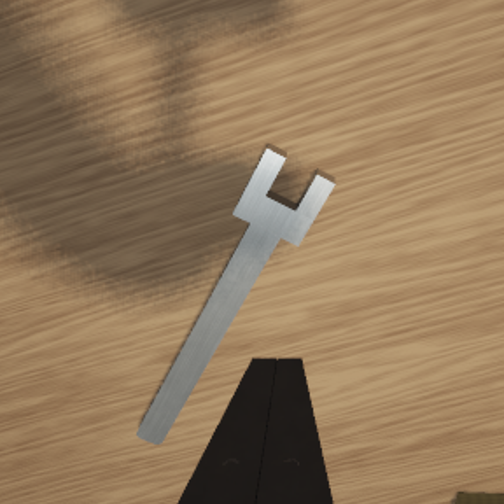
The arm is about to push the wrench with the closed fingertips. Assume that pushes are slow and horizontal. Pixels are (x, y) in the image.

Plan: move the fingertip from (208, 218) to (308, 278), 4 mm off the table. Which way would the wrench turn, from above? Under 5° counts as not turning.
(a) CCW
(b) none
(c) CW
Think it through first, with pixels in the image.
In the image, it goes mostly right.
The center of mass is at (223, 303).
The push's line passes above the center of mass.
Pushing right, above the center of mass, turns it clockwise.
Answer: c
